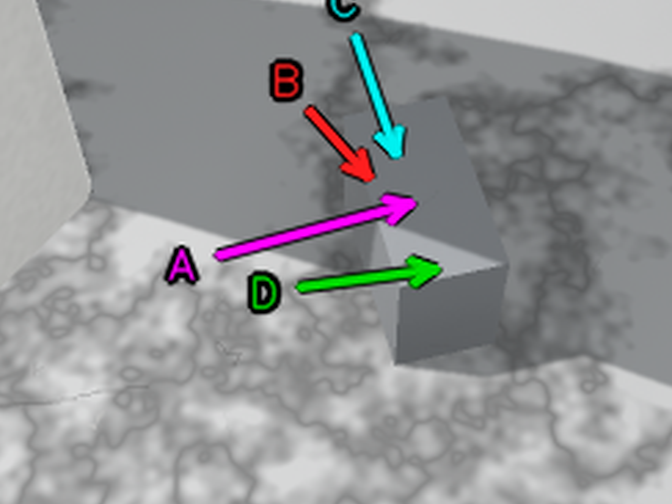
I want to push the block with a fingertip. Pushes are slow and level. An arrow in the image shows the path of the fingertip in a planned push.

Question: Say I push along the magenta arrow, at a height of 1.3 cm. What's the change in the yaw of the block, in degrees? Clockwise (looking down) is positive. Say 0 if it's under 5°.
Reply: 46
